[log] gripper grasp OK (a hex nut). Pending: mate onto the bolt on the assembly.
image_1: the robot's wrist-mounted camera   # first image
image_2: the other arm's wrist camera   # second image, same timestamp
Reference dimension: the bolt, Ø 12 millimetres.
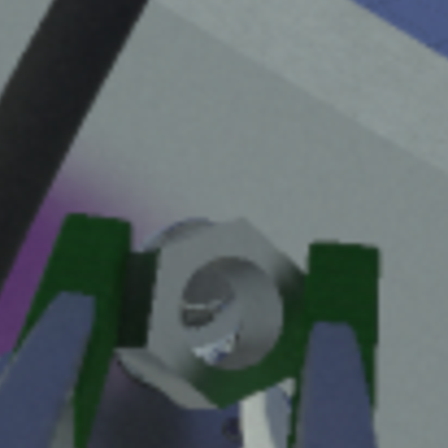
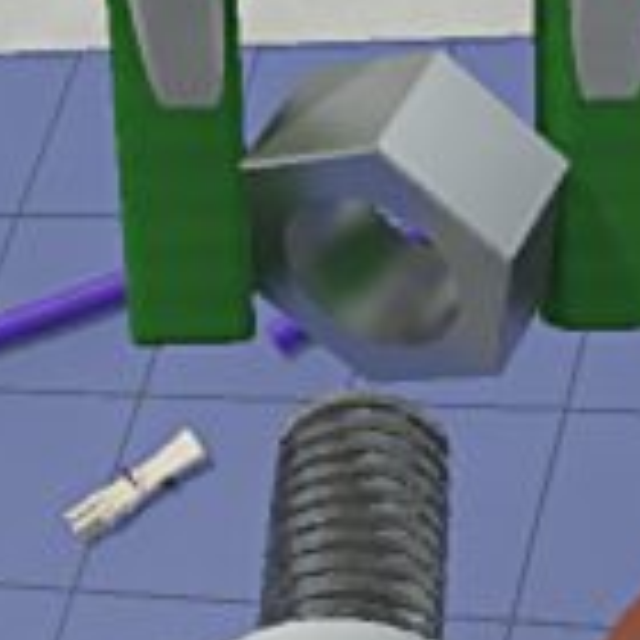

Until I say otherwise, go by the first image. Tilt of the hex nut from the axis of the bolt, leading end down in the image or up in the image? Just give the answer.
Up
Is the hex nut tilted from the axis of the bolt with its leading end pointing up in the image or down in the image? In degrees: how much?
Up, 4 deg
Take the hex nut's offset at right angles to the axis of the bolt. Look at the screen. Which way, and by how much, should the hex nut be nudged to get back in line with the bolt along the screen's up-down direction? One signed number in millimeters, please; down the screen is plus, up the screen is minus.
-8 mm
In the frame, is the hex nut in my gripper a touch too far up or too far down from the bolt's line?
down
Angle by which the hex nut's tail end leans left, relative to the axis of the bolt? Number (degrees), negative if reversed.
-21
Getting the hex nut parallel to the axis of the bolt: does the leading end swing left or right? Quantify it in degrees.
Right, 21 deg
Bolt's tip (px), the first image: (197, 262)
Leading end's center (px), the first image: (193, 315)
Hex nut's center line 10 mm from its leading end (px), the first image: (231, 312)
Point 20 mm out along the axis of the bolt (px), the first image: (211, 232)
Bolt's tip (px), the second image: (365, 446)
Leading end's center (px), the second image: (371, 275)
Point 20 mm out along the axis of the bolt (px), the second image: (381, 242)
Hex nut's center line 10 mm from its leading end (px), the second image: (432, 180)
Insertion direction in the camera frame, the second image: [-0.02, 0.83, -0.55]
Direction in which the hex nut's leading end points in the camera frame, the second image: [-0.39, 0.78, -0.50]
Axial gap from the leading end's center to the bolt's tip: 8 mm
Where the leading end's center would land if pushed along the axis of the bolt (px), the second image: (364, 362)
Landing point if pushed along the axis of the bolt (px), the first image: (188, 324)
